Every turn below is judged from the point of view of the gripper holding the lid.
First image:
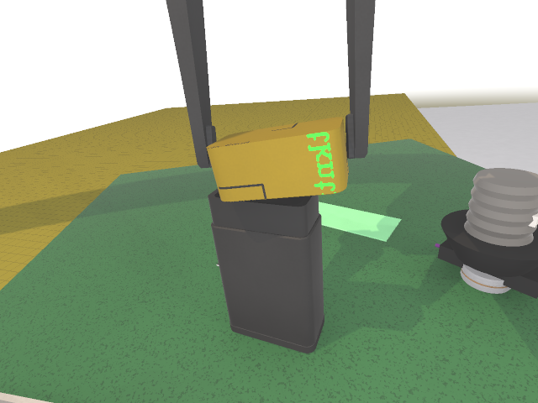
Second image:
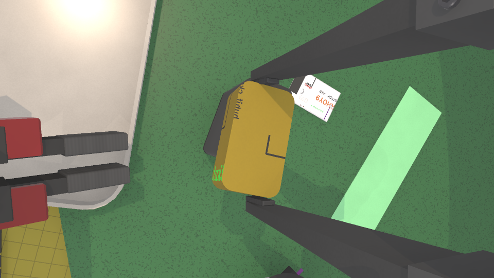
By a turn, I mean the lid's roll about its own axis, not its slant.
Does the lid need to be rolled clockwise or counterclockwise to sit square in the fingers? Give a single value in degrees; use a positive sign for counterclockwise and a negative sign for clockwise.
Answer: +11
